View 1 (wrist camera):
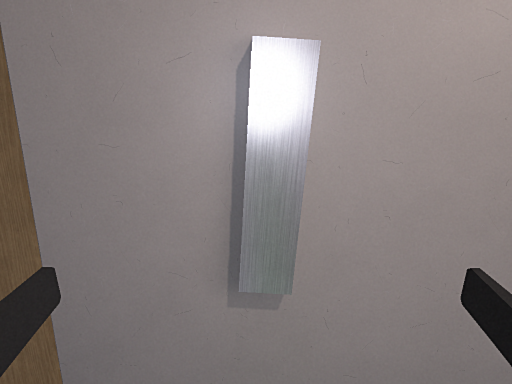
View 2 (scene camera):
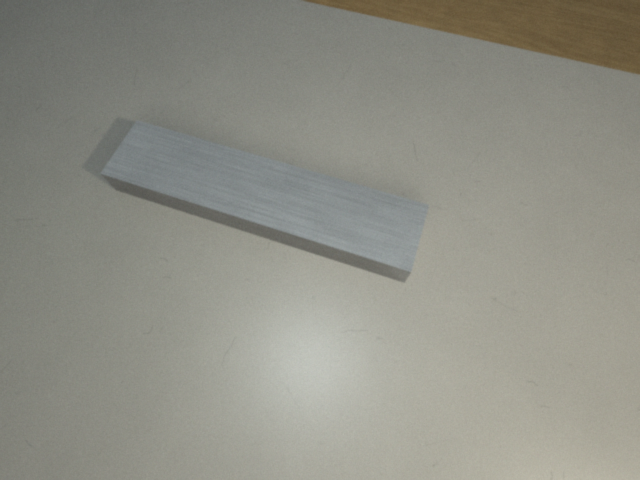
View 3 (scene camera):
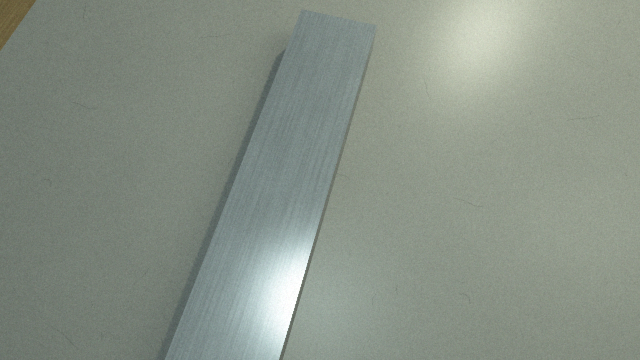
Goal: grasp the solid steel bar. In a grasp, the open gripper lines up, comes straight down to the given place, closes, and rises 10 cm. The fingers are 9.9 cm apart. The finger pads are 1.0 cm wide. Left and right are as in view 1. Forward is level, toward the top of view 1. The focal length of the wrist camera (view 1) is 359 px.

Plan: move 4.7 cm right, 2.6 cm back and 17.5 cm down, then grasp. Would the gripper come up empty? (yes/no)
yes
